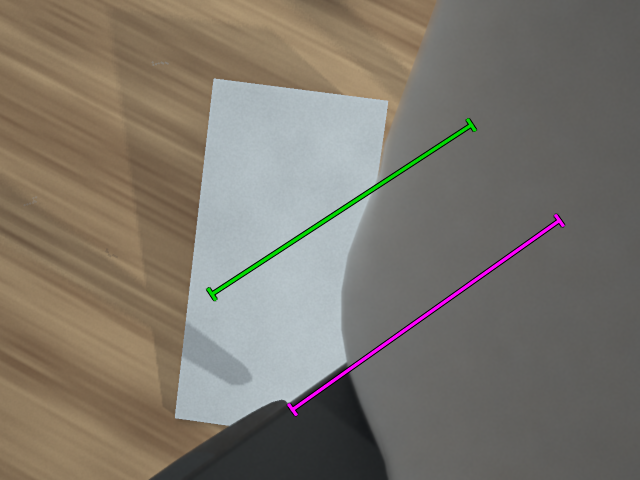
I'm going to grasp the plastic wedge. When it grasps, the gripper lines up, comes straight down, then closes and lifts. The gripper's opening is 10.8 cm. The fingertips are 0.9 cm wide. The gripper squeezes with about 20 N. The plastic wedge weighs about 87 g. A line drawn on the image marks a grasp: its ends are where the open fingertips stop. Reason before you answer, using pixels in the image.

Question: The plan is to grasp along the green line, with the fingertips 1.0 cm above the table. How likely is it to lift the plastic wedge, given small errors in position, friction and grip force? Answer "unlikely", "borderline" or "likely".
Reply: Open fingertips: (211, 294) and (471, 124)
Way in: a finger hits the plastic wedge at (203, 286).
Answer: unlikely
